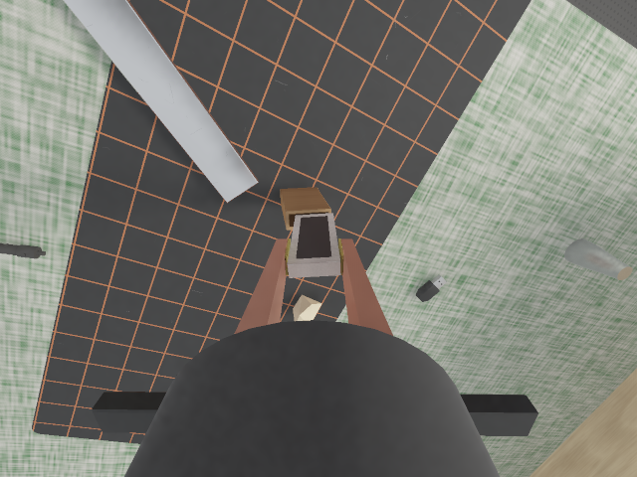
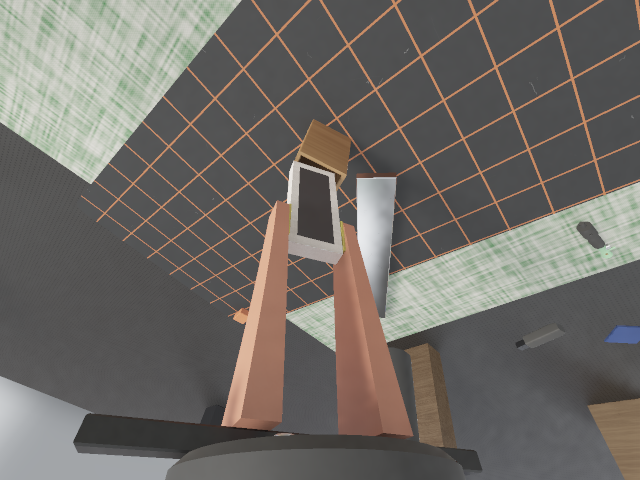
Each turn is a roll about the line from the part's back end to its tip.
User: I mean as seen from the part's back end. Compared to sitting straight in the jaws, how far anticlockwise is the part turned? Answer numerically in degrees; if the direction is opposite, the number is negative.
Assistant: 3.9
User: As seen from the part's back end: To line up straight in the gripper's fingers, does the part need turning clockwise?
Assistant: Yes
